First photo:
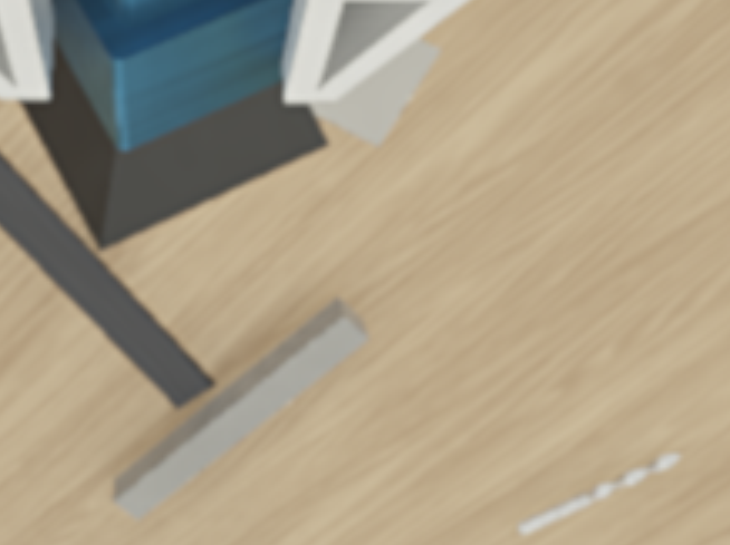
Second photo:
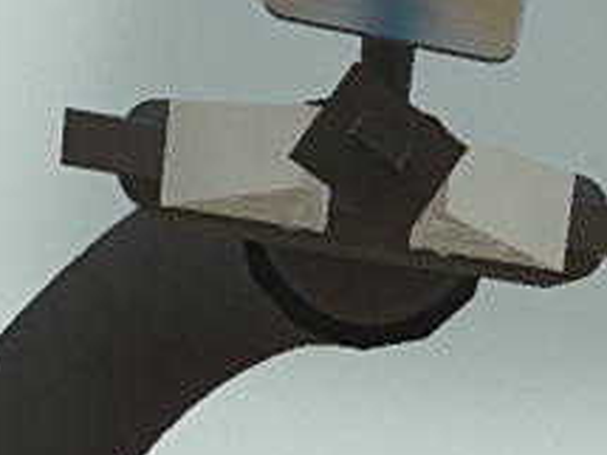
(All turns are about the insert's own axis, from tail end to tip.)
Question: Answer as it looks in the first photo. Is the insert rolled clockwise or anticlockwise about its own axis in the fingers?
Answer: anticlockwise
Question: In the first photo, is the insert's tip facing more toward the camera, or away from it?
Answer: away
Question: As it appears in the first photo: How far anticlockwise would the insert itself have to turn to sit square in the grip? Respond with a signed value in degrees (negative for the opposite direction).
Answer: -27.7
